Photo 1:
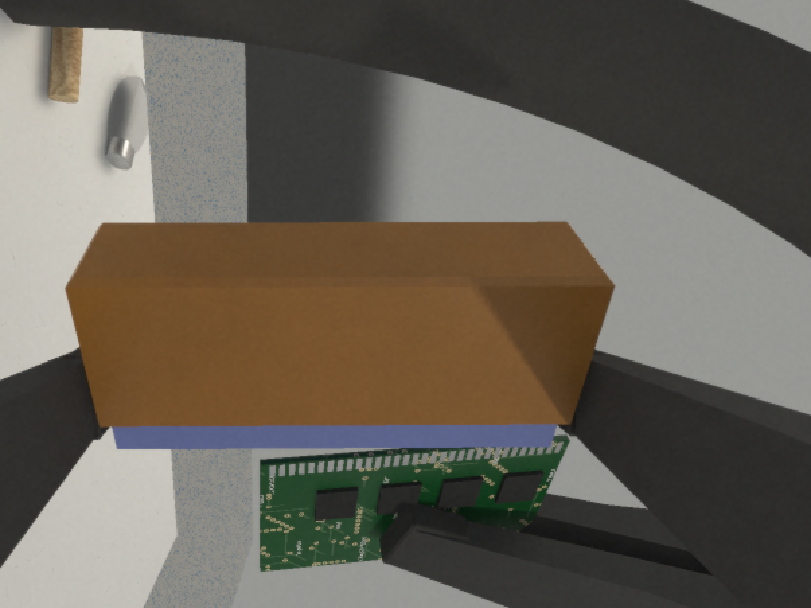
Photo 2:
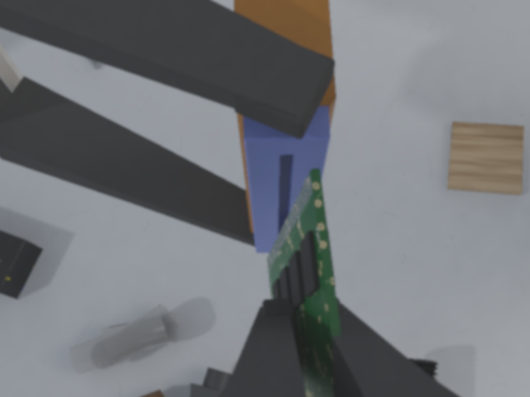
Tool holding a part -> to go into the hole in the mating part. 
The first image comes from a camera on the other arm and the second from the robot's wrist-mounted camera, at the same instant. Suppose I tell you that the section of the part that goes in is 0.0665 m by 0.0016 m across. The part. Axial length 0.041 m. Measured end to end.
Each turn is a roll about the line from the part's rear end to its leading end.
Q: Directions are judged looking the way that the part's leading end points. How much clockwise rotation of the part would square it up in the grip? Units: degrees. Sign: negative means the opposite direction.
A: -7
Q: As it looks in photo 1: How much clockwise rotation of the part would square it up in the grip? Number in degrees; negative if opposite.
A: +7
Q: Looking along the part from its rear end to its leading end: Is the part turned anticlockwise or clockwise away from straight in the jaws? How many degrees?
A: clockwise, 7°
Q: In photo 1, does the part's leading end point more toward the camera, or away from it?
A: toward
